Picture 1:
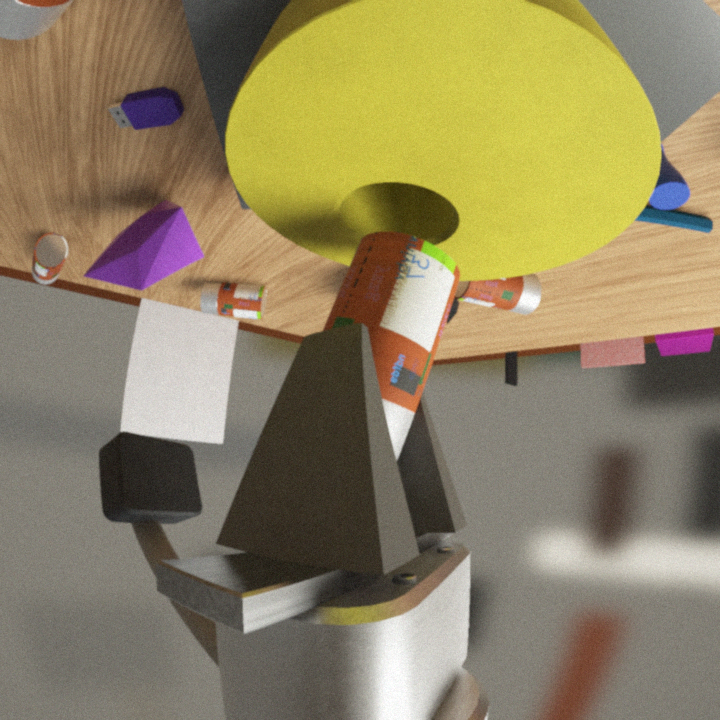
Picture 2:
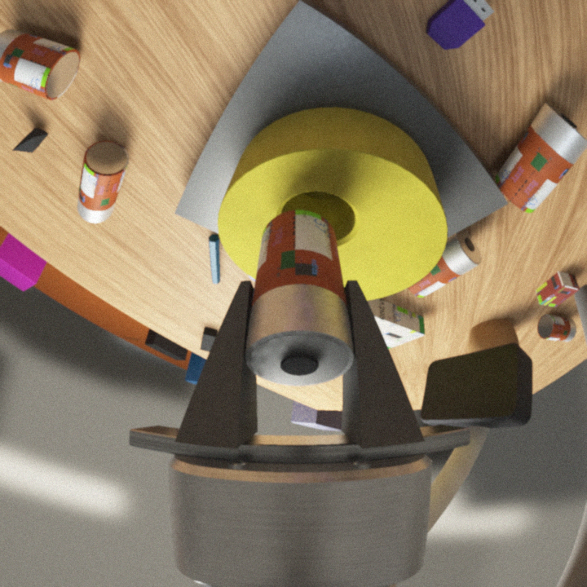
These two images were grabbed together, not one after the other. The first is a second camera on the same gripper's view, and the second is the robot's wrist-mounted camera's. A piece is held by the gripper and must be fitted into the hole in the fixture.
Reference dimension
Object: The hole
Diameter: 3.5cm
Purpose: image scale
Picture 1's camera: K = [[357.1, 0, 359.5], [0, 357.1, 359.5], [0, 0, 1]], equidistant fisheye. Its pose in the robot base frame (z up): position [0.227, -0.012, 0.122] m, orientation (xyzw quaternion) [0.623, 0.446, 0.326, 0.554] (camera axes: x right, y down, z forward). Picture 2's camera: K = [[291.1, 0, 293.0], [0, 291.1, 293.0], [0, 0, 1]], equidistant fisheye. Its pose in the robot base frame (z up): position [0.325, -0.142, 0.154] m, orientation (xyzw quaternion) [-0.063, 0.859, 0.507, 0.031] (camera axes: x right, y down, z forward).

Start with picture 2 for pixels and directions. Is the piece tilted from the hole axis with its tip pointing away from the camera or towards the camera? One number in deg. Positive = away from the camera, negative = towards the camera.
15

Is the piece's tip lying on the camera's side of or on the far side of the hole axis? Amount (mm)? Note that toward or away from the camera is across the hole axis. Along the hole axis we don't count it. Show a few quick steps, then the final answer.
Picture 2: tip at (298, 241), hole at (317, 222)
Picture 1: tip at (409, 261), hole at (396, 221)
Let g be the gap along the axis, d the offset away from picture 2's camera, and s the offset to the right in picture 2
s ≈ -7.6 mm
In picture 2 it looks 9.1 mm out along the axis: 0.73 g + 0.69 d + 0.03 s = 9.1
In picture 1 it looks 12.4 mm out along the axis: 0.84 g - 0.2 d - 0.5 s = 12.4
Solving: g = 10.7 mm, d = 2.1 mm
Answer: 2.1 mm to the far side

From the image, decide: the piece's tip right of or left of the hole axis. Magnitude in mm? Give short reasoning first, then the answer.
Tip at (298, 241), hole at (317, 222)
Gap along the axis ≈ 10.7 mm
Pushed straight in, it lands at (301, 224)
Its miss has a component of 16.4 px left
Scale that way ≈ 2.16 px/mm
Offset = 16.4 / 2.16 = 7.6 mm
Answer: 7.6 mm left

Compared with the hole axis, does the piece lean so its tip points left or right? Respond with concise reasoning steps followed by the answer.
Tip at (298, 241)
50 mm back along its center line: (299, 334)
If it were straight, that would be at (283, 349)
The difference has a component of 14.1 px right
At about 2.92 px/mm, that's 14.1 / 2.92 = 4.8 mm
Its tail end leans asin(4.8 / 50) = 6° that way, so its tip points left
Answer: Left

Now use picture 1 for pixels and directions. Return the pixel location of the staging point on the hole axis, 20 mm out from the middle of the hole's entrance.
(392, 279)

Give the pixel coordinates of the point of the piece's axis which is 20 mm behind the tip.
(388, 318)

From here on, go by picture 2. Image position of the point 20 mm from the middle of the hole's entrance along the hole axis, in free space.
(314, 257)

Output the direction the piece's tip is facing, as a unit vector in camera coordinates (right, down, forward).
[0.01, -0.72, 0.69]

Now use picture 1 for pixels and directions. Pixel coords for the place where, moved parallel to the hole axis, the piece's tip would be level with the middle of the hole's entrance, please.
(410, 232)
